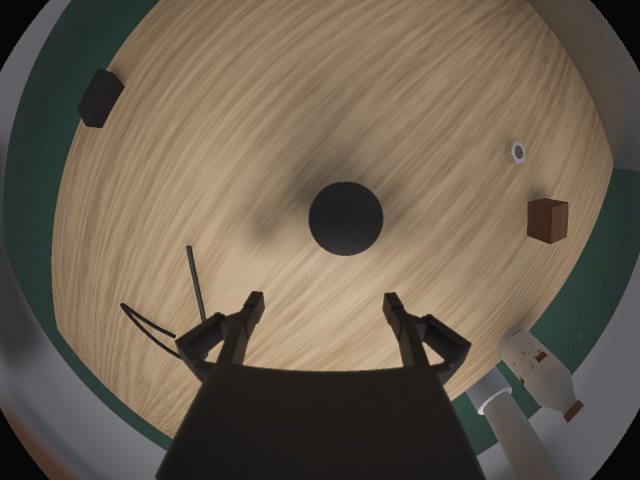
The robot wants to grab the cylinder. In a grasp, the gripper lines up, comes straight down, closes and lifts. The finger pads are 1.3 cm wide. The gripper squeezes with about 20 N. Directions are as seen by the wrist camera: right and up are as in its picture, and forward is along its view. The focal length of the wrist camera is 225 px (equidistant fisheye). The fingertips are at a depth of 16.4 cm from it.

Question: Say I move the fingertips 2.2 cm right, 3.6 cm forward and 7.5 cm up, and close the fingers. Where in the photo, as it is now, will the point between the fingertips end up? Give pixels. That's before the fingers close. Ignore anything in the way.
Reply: (347, 208)

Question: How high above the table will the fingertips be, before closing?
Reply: 0.9 cm

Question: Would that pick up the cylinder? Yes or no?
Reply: Yes
